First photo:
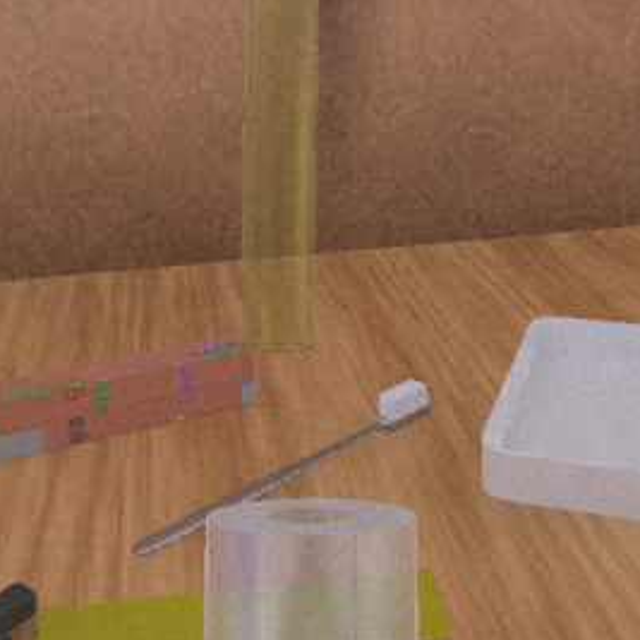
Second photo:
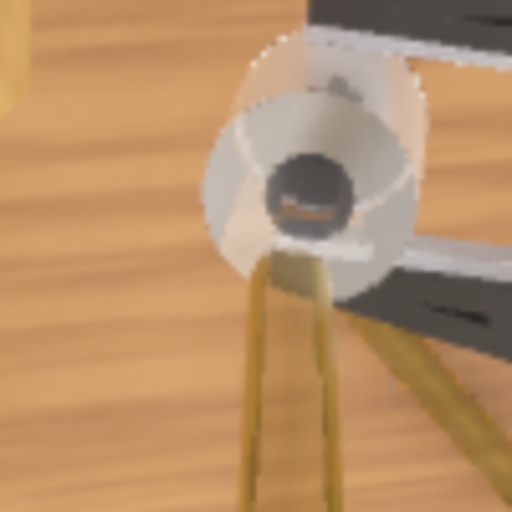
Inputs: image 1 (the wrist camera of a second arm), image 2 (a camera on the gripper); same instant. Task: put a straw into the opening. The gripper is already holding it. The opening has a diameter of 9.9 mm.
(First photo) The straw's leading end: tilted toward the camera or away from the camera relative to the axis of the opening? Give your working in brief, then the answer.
Leading end at [277, 347]
30 mm back along its center line: [280, 86]
If it were straight, that would be at [277, 90]
The difference has a component of 4.7 px toward the camera
At about 1.74 px/mm, that's 4.7 / 1.74 = 2.7 mm
Its tail end leans asin(2.7 / 30) = 5° that way, so its leading end points away from the camera
=> away
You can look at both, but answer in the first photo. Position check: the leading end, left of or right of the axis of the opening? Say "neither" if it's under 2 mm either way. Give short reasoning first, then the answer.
Leading end at [277, 347], opening at [311, 515]
Gap along the axis ≈ 18.5 mm
Pushed straight in, it lands at [277, 515]
Its miss has a component of 33.1 px left
Scale that way ≈ 8.96 px/mm
Offset = 33.1 / 8.96 = 3.7 mm
=> left
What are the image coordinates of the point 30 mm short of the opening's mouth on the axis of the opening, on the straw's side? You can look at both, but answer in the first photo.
[309, 246]
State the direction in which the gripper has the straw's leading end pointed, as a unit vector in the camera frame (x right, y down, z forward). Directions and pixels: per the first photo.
[-0.01, 1.00, -0.07]
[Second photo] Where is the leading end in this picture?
[290, 287]
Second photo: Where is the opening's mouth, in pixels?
[309, 197]
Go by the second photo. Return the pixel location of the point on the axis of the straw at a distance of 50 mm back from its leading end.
[290, 496]
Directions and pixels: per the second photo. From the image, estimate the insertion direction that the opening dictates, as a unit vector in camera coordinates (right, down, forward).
[0.10, -0.08, 0.99]
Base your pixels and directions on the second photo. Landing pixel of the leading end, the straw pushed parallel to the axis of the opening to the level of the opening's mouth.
[305, 230]
